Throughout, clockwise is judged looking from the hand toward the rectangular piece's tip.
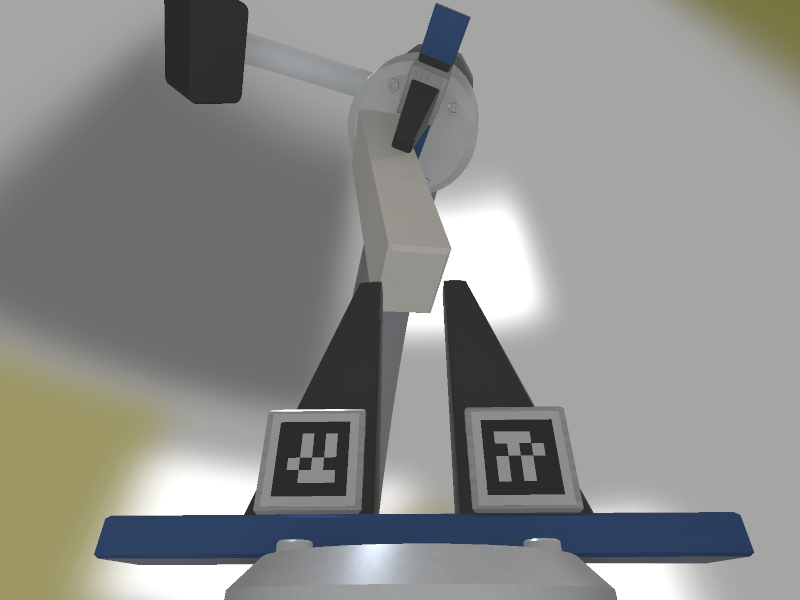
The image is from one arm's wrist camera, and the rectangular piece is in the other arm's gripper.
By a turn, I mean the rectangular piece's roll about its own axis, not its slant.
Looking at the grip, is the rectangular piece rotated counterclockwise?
No
